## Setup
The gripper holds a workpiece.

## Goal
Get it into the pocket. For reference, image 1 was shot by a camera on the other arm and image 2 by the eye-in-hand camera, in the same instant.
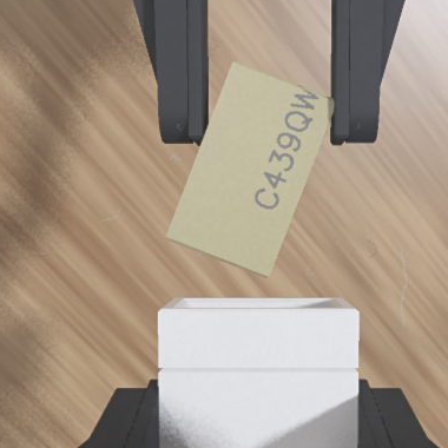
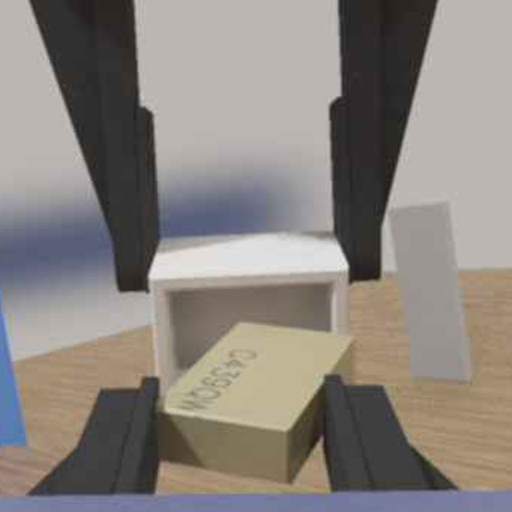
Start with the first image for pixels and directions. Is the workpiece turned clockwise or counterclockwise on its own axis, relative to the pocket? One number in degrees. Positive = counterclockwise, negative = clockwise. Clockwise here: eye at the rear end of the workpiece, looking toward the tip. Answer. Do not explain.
-2
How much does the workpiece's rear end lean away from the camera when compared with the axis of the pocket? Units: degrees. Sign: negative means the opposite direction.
1
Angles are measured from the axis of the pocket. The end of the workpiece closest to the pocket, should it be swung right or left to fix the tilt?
It should be swung right.
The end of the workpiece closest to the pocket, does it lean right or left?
It leans left.
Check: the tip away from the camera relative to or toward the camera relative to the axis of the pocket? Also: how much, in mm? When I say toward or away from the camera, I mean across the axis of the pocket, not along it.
away, 0.5 mm
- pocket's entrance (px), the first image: [258, 302]
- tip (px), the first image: [218, 259]
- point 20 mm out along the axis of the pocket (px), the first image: [258, 172]
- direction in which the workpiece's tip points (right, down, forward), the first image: [-0.36, 0.93, 0.05]
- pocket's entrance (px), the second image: [251, 335]
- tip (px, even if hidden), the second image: [297, 351]
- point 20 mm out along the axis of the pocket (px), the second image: [253, 388]
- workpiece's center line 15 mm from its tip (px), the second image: [260, 396]
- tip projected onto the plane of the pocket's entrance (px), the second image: [294, 335]
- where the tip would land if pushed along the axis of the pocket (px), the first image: [218, 302]
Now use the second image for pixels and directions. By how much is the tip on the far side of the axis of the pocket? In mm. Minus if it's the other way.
0.7
